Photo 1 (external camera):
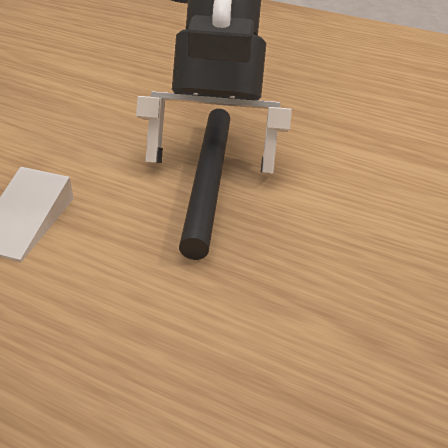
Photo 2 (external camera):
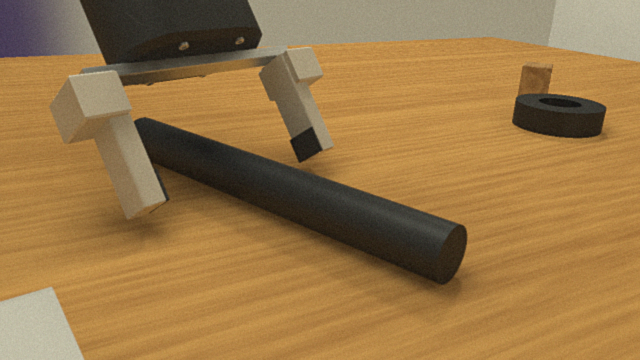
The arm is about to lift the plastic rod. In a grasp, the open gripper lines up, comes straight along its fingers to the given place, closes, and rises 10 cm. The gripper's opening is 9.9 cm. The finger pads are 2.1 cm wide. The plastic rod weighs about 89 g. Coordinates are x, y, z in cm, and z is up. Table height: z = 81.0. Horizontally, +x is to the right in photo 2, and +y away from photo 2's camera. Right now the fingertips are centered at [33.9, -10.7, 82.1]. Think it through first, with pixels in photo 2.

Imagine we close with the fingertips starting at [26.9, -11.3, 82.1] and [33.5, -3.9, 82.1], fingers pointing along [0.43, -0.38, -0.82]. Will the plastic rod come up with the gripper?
Open fingertips: [104, 177] and [252, 138]
Their height above the table: 1.1 cm
Way in: clear.
The fingers overlap it by 2.4 cm from their tips.
Width at the pads: 2.4 cm
Once gripped, the pads press on it head-on.
Weight: about 89 g
Center of mass: [261, 182]
The pads can hold that.
Answer: Yes.
